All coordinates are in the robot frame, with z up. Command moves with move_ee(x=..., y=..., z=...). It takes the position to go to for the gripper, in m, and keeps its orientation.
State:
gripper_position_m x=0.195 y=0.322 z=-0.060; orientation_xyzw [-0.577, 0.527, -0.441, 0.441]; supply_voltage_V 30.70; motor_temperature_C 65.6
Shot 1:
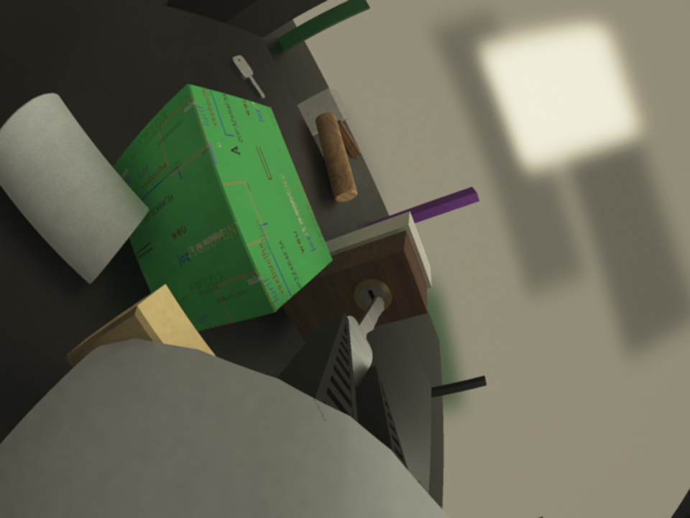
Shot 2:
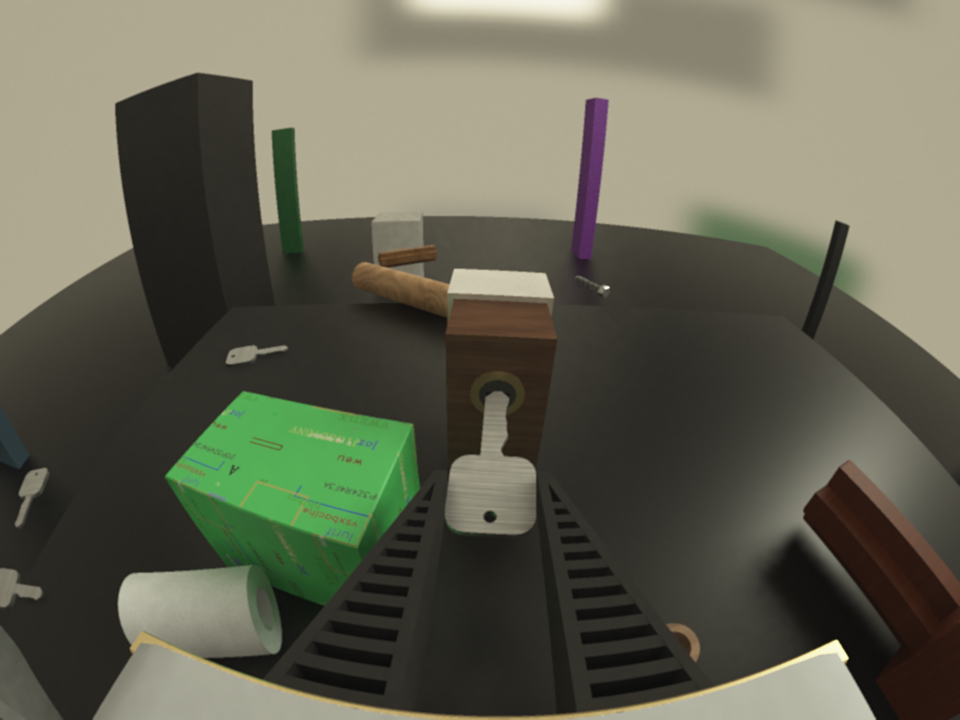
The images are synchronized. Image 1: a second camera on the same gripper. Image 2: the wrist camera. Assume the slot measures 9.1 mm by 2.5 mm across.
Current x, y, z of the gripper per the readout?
x=0.195 y=0.322 z=-0.060
